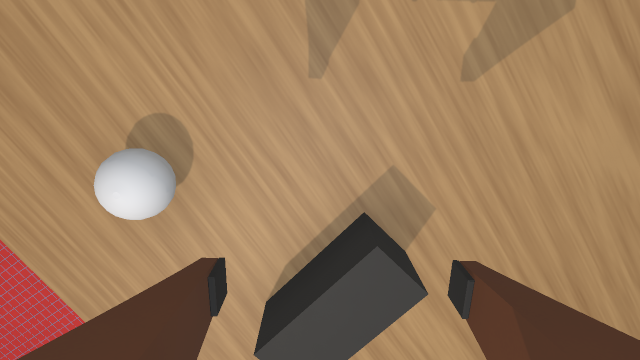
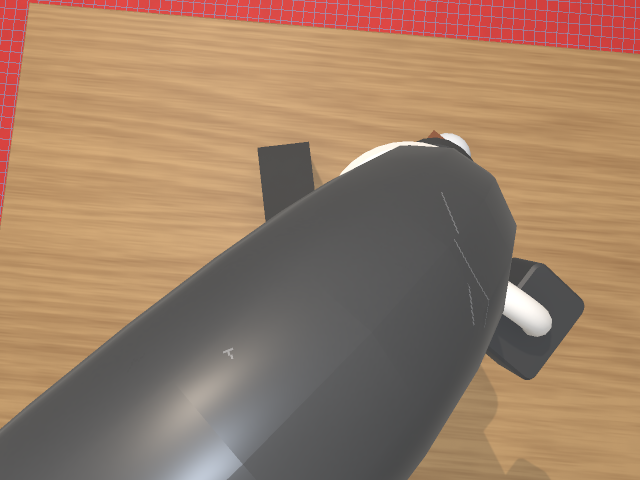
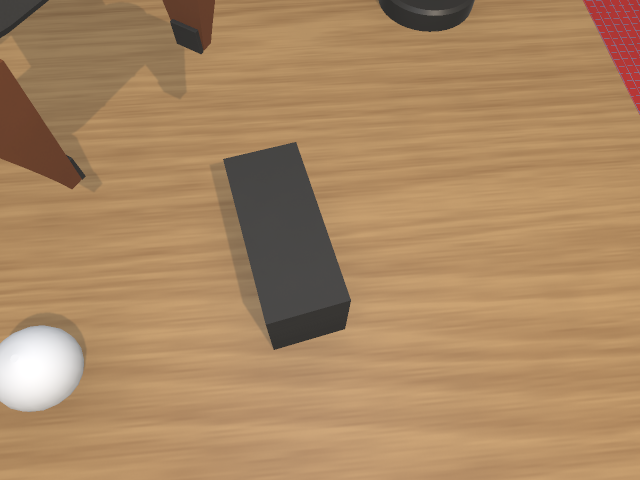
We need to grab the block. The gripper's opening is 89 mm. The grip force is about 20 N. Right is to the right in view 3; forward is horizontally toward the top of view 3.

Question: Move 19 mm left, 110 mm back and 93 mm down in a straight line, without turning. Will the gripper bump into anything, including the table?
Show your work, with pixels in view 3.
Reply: Path of the gripper's tip: (135, 105) to (122, 368)
Height above the table: 122 mm to 29 mm
Nothing is in the way.
Answer: No.
